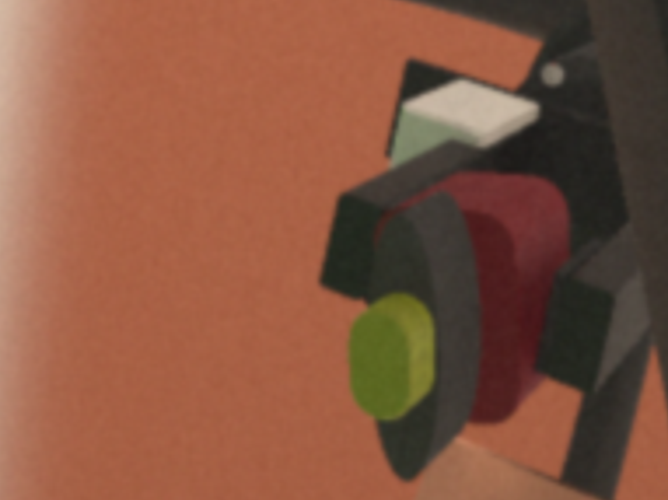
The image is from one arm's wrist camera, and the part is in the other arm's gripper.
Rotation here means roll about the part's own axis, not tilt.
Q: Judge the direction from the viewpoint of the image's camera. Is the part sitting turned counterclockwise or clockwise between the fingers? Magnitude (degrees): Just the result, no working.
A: Counterclockwise, 15 degrees
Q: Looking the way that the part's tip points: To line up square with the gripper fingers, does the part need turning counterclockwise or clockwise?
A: Counterclockwise
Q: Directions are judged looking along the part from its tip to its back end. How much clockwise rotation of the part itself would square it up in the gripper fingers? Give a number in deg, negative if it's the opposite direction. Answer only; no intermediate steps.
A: 15
